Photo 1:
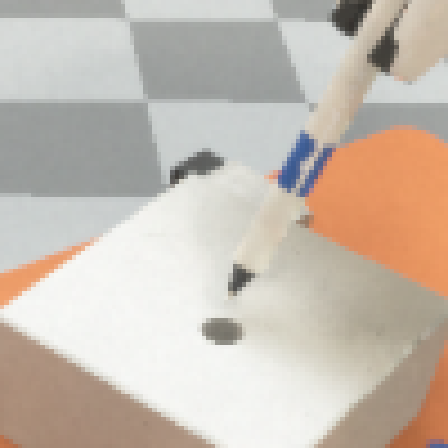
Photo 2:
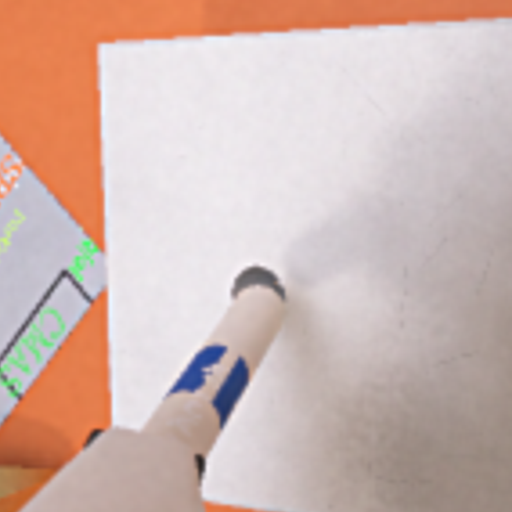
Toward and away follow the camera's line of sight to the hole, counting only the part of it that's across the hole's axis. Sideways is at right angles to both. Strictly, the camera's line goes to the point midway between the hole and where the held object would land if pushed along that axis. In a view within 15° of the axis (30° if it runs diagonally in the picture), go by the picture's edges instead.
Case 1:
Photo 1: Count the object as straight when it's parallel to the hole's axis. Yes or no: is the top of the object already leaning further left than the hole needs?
no
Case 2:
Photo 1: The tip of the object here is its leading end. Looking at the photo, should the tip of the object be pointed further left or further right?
It should be pointed further right.
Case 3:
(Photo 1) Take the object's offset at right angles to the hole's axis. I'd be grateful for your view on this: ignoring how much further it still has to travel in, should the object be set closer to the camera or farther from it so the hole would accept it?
closer
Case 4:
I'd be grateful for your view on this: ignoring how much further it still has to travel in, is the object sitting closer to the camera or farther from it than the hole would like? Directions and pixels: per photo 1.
farther
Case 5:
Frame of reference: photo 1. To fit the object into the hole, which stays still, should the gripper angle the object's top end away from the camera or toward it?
Angle the top end 8.6 degrees toward the camera.
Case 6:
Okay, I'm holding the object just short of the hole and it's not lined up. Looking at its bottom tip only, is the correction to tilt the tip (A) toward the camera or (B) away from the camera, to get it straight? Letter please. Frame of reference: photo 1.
B
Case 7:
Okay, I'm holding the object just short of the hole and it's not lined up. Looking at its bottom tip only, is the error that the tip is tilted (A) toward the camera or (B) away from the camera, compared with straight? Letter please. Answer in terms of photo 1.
A
